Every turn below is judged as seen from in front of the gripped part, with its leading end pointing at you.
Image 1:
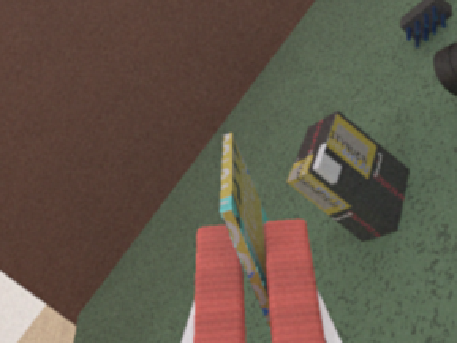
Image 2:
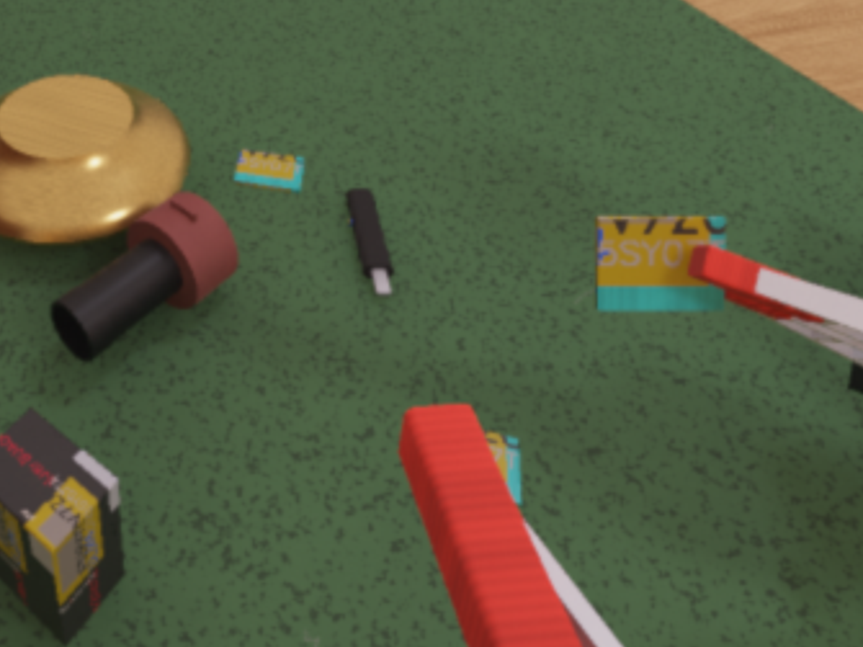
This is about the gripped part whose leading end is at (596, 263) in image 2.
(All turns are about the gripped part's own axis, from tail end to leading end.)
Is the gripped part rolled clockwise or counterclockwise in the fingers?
Clockwise
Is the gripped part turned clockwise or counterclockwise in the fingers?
Clockwise
